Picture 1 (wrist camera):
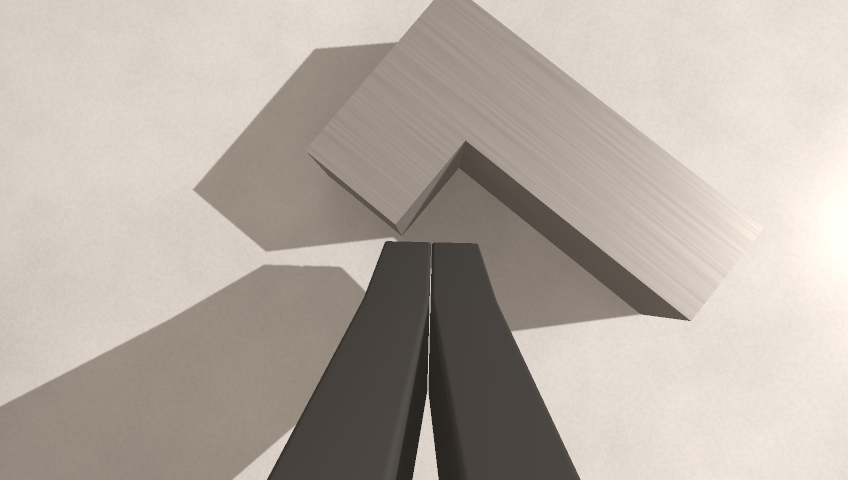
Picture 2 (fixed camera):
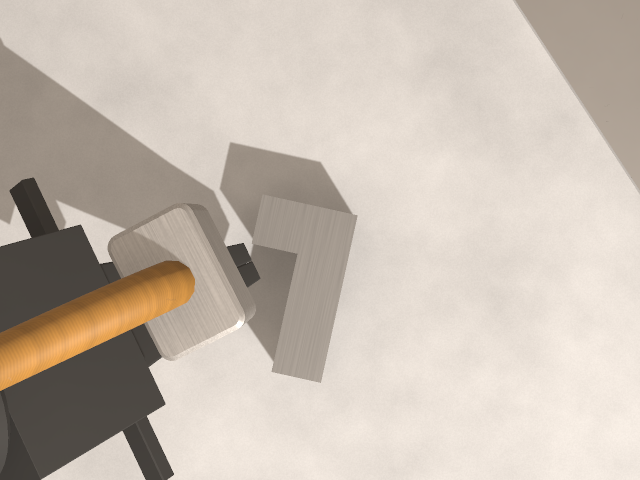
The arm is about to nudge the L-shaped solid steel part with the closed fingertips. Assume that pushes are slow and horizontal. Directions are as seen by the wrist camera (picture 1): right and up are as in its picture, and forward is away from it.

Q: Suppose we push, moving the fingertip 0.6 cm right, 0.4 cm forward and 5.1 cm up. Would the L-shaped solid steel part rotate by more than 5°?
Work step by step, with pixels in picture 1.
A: The push goes from (430, 289) to (457, 55).
In picture 1, it goes mostly up.
The center of mass is at (517, 160). Projected to the push's height, it's at (520, 155).
The push's line passes left of the center of mass.
Pushing up, left of the center of mass, turns it clockwise.
Answer: Yes
